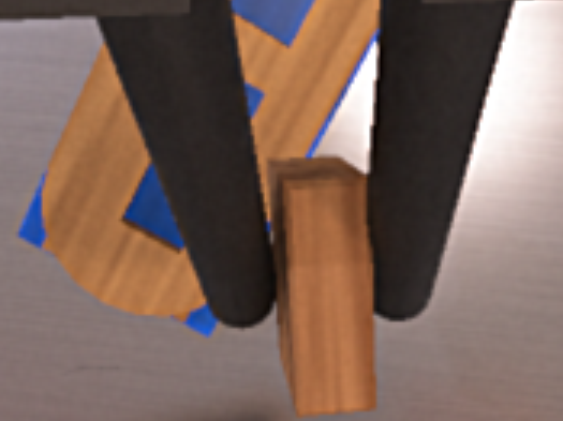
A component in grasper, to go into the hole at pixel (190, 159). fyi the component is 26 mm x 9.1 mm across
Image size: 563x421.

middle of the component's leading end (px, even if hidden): [307, 258]
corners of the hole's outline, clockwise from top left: [202, 55], [265, 93], [180, 254], [120, 221]
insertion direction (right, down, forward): [-0.02, -0.42, 0.91]
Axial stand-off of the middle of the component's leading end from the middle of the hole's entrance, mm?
Hard to tell from nearly end-on: about 15 to 30 mm. A look from the side would help.
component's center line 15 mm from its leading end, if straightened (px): [305, 293]
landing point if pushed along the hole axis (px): [308, 226]
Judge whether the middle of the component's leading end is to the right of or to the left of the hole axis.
right
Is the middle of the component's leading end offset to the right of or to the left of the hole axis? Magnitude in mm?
right, 16.9 mm
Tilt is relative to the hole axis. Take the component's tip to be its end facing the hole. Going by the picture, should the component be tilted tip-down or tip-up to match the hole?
tip-up
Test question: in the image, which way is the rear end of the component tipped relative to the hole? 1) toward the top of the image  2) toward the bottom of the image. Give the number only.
1
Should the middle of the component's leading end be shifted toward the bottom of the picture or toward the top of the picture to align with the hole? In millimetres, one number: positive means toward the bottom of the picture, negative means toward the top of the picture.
-9.9
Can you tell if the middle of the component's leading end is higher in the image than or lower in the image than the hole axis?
lower
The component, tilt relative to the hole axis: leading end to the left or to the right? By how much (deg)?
left, 7°
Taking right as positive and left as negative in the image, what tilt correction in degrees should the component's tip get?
7°
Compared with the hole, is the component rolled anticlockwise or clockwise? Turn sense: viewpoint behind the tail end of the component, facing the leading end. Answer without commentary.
anticlockwise
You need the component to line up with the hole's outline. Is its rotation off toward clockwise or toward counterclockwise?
It's off toward counterclockwise.
